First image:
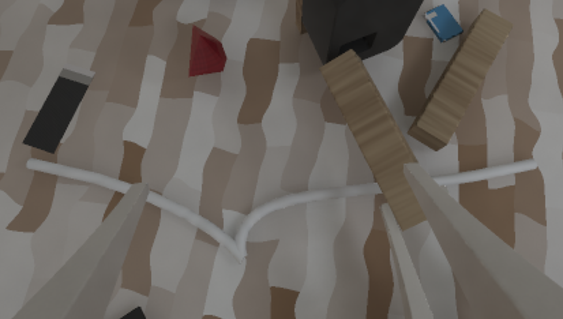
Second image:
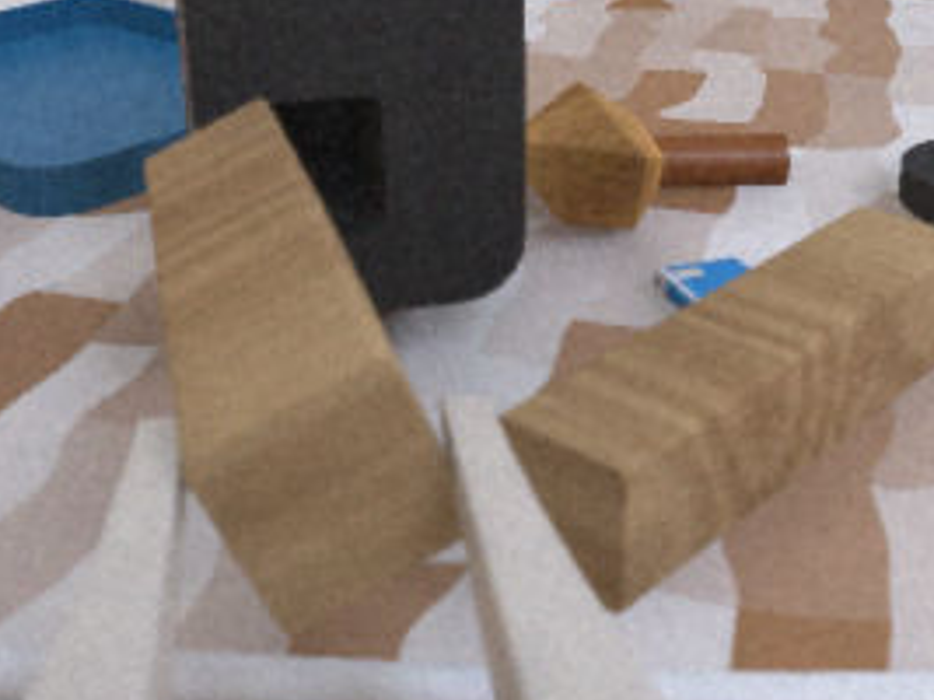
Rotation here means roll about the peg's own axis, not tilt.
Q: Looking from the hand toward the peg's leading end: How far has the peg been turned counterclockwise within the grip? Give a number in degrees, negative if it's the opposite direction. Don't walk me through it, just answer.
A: 24

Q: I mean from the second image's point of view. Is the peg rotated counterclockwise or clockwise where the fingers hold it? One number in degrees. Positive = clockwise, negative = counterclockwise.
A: -24

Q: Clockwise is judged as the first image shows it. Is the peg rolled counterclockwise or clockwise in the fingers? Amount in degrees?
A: 24° counterclockwise

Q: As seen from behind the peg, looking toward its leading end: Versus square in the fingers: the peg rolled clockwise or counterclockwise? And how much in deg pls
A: 24° counterclockwise
